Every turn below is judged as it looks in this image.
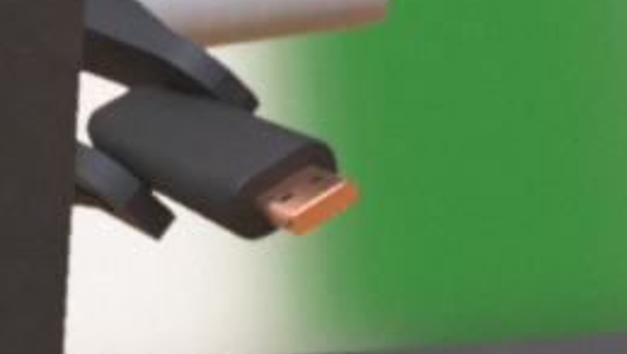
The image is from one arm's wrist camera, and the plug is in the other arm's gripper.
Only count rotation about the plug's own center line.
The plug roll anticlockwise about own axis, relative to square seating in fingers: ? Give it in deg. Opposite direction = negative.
-26
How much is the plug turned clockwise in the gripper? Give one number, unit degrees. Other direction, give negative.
26
